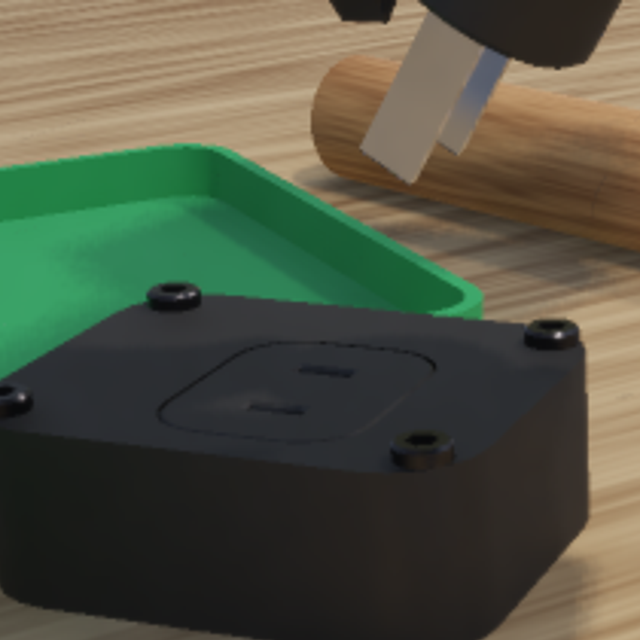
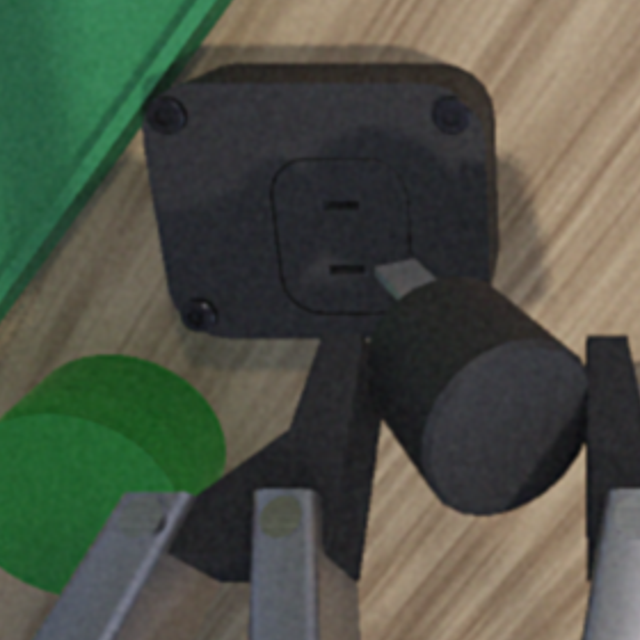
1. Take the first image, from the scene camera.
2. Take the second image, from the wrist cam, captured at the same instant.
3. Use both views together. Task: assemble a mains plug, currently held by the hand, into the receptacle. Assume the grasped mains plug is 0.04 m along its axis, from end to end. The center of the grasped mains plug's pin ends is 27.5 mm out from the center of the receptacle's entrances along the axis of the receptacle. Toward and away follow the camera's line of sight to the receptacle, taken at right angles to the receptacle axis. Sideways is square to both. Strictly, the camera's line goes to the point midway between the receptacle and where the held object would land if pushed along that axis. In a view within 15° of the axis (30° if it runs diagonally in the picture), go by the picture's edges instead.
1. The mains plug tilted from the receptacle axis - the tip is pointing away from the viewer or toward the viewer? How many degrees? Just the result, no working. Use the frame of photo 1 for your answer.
away, 14 degrees
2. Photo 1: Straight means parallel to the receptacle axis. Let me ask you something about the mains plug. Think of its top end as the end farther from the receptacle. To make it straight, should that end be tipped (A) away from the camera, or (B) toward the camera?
A
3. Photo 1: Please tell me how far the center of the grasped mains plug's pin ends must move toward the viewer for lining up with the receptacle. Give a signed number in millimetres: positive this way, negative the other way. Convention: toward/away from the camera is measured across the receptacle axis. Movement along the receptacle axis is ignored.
-6.8
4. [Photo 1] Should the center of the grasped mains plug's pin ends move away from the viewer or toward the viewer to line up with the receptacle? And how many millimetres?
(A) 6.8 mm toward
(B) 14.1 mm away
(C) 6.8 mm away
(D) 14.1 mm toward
C
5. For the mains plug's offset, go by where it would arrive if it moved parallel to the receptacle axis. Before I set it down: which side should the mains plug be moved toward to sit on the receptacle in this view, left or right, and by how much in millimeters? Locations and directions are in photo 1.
Left, 13.7 millimeters
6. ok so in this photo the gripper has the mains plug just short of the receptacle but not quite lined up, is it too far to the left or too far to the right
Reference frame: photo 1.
too far to the right
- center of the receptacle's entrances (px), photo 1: (300, 388)
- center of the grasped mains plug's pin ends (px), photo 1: (411, 152)
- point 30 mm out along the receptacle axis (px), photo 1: (276, 118)
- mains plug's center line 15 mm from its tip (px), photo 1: (474, 29)
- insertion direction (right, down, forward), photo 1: [0.01, 0.88, 0.48]
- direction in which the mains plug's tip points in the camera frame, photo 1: [-0.48, 0.68, 0.55]
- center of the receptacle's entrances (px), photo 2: (343, 238)
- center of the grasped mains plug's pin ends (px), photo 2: (397, 304)
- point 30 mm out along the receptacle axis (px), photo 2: (293, 310)
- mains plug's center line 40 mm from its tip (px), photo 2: (515, 431)
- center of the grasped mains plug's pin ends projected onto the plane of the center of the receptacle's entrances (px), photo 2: (425, 239)
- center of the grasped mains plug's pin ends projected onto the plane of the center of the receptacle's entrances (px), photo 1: (425, 403)
